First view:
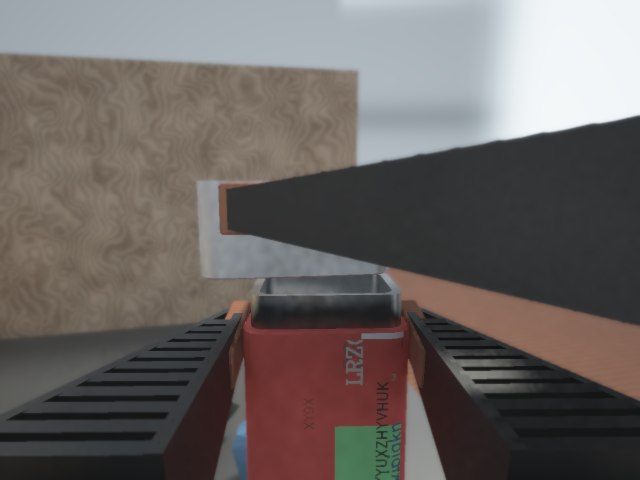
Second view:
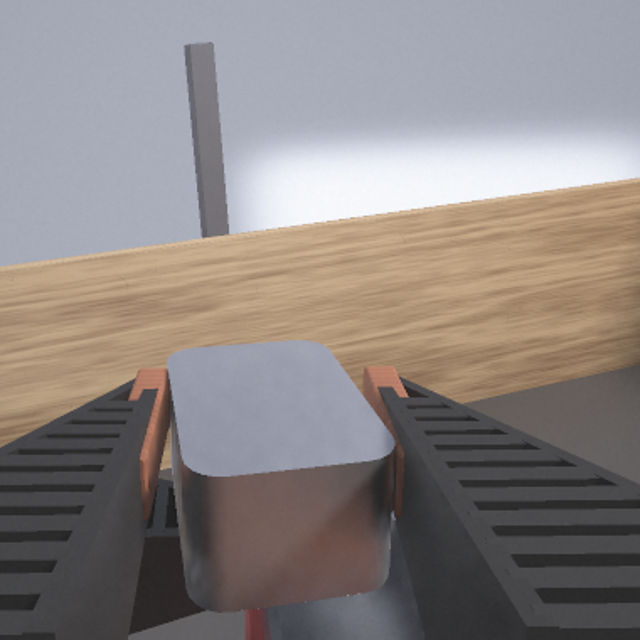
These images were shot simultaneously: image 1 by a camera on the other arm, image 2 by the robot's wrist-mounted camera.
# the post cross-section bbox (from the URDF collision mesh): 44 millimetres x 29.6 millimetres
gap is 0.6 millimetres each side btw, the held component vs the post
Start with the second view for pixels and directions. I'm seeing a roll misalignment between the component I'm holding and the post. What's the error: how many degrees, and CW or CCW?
6° CCW

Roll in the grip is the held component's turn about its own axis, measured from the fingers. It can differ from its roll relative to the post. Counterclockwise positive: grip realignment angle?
-10°

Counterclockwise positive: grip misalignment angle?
+10°

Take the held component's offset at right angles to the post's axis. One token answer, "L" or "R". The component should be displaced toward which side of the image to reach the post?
R

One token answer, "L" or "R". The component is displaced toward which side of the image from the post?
L

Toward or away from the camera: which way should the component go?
Toward the camera

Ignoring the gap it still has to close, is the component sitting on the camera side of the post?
No
